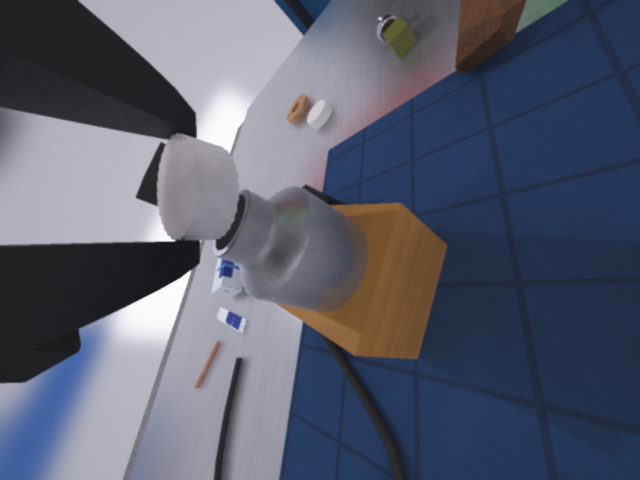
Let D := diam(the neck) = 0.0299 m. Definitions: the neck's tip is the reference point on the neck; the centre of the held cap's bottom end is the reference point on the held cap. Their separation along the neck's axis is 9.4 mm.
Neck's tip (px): (229,221)
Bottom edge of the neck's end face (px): (214,254)
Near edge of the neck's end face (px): (240,228)
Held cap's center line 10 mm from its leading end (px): (185,190)
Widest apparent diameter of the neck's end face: 71 px
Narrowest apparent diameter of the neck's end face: 22 px
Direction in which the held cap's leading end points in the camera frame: [0.64, -0.03, 0.76]
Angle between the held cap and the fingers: 0°
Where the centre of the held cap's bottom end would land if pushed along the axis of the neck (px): (236,204)
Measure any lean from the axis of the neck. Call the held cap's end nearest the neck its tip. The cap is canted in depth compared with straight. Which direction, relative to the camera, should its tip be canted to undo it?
Toward the camera
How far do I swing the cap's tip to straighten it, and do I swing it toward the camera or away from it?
16°, toward the camera
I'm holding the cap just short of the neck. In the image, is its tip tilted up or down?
Up
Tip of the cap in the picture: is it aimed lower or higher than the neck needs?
higher
